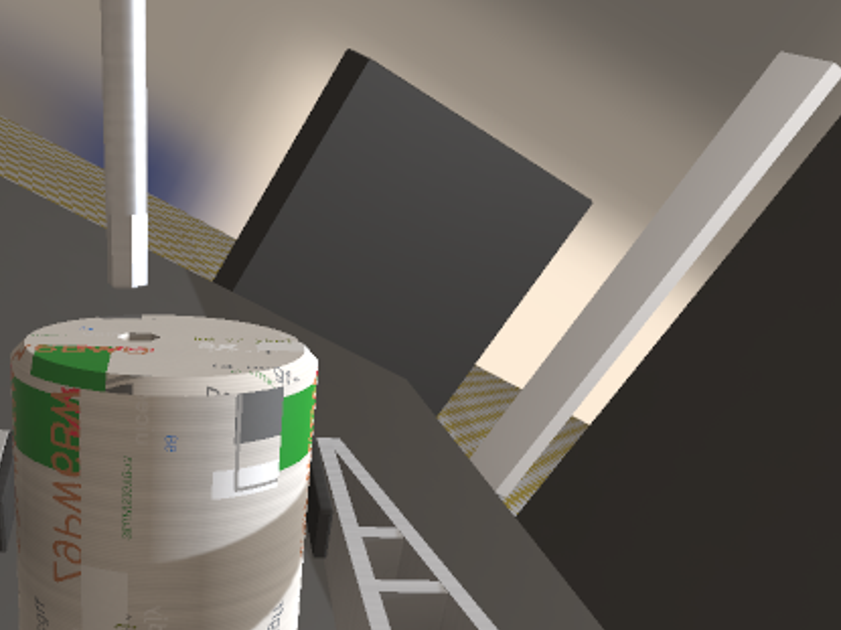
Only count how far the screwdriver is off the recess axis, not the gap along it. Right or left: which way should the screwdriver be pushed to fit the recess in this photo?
It should be pushed to the right.
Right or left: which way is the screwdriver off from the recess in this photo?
It's off to the left.
